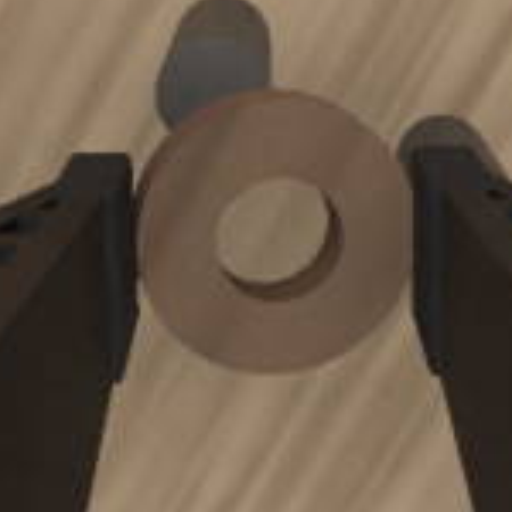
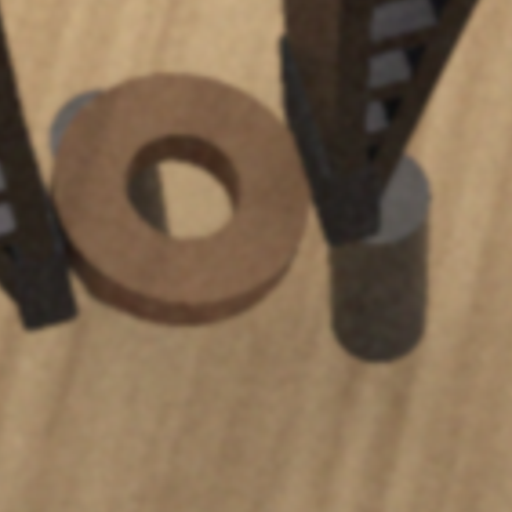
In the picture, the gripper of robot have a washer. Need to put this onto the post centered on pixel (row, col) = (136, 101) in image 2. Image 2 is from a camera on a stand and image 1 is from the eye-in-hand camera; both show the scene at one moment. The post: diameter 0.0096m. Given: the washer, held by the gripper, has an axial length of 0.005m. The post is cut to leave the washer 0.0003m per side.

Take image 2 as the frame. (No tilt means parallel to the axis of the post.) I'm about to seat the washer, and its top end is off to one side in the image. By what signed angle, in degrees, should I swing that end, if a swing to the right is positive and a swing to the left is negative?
-11°
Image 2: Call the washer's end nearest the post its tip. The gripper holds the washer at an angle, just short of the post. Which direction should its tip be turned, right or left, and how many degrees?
Right, 11 degrees
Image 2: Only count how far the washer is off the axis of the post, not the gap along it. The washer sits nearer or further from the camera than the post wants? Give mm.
Nearer, 10 mm.
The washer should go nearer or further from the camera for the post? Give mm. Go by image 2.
Further, 10 mm.
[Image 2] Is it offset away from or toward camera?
Toward
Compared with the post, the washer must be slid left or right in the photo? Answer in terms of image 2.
Left
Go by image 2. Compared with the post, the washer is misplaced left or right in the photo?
Right
